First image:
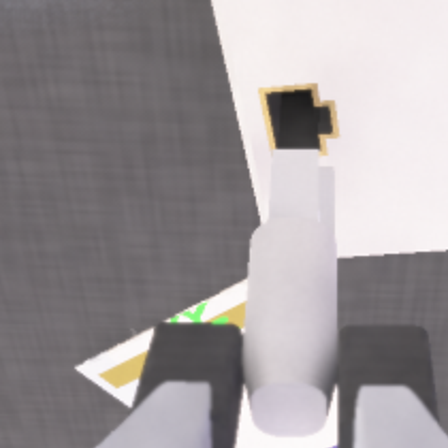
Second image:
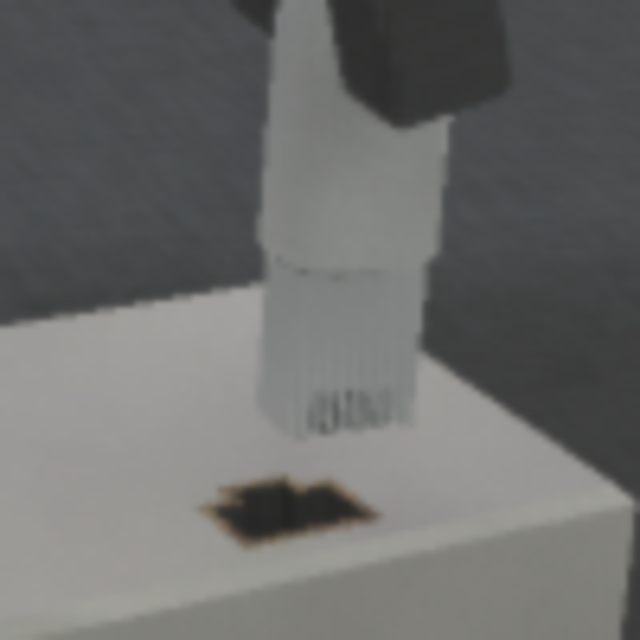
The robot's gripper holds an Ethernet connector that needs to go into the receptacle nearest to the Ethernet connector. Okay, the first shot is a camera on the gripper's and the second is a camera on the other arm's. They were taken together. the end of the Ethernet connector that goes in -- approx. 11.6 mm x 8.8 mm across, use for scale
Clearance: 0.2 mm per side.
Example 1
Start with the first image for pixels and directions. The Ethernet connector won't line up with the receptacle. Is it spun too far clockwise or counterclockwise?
It's spun 7° too far clockwise.
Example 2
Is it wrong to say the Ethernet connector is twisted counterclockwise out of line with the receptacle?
Yes
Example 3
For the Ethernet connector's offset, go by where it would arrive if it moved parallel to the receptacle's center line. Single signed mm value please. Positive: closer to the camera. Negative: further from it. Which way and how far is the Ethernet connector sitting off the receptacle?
-3.8
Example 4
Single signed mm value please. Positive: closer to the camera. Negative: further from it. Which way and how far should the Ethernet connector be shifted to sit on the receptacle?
3.8
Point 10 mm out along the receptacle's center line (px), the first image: (291, 166)
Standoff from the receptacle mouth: 8.1 mm
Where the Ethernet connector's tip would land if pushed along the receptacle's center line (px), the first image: (298, 142)
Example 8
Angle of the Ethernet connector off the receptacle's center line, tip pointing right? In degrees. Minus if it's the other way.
-1
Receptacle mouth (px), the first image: (293, 122)
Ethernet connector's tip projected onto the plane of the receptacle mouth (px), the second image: (327, 503)
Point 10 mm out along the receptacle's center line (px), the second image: (296, 406)
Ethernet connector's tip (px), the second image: (333, 417)
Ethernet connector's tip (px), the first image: (296, 177)
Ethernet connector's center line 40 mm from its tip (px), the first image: (289, 408)
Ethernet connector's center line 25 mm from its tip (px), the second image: (357, 136)
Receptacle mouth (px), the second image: (289, 512)
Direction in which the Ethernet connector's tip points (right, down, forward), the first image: [0.02, -0.70, 0.71]
